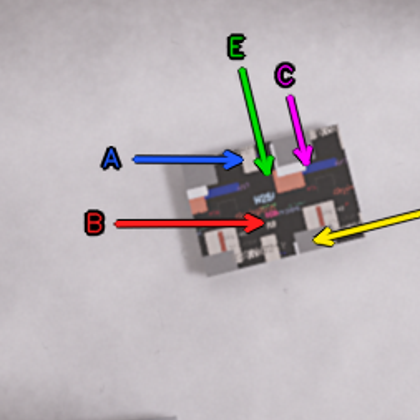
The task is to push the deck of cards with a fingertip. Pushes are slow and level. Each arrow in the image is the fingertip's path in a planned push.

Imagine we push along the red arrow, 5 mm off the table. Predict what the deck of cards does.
It slides, and turns counterclockwise by about 15° (seen from above).
